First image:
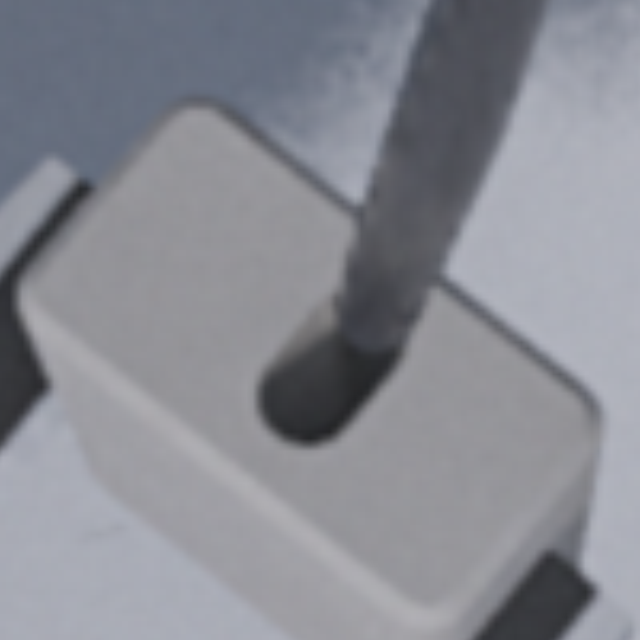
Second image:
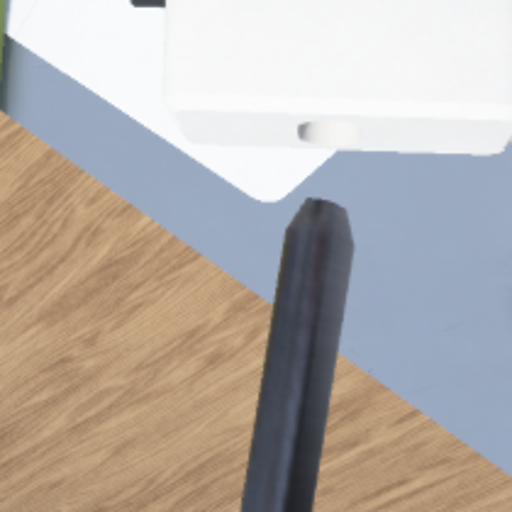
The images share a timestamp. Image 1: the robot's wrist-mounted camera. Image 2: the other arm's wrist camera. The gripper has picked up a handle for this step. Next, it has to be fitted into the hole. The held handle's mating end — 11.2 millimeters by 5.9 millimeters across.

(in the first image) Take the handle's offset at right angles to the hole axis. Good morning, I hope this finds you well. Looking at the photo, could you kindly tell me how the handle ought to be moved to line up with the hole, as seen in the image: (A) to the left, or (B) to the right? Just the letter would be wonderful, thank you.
A

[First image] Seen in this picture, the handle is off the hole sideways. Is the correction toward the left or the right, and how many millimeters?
Toward the left, 4 mm

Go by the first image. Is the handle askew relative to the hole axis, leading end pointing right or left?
Left

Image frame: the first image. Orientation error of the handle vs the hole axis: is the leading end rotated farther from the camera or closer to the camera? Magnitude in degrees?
Farther, 5°

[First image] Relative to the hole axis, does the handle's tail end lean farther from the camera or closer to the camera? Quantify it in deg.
Closer, 5°

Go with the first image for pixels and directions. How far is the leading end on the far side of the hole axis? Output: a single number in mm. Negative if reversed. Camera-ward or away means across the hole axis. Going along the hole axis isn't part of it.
+4

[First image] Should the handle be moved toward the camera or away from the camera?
toward the camera

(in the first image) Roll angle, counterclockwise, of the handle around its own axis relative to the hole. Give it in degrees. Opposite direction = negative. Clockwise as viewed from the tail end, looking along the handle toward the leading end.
+24

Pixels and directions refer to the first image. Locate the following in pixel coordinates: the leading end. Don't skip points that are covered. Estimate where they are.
(383, 280)

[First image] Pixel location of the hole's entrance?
(332, 367)

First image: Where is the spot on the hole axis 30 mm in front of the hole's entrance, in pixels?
(316, 241)

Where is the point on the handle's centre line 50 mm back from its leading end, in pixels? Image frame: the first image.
(456, 97)

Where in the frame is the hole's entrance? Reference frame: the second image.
(330, 133)

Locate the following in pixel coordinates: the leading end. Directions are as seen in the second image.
(326, 204)

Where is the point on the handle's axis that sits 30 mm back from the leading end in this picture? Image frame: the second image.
(284, 463)

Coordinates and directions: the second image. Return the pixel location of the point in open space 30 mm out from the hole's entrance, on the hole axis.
(321, 404)

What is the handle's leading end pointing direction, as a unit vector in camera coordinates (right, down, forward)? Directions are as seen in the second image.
[0.16, -0.99, 0.03]

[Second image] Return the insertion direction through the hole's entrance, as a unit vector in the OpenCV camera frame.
[0.03, -1.00, 0.02]

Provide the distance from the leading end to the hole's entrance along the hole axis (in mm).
7 mm

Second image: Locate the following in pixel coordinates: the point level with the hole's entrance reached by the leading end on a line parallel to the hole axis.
(328, 143)

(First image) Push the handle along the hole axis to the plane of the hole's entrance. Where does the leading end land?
(385, 309)

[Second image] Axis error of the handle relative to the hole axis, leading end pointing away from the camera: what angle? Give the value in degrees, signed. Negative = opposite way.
0

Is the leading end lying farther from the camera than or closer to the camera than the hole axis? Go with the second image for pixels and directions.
Farther

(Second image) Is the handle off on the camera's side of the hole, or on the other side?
the other side
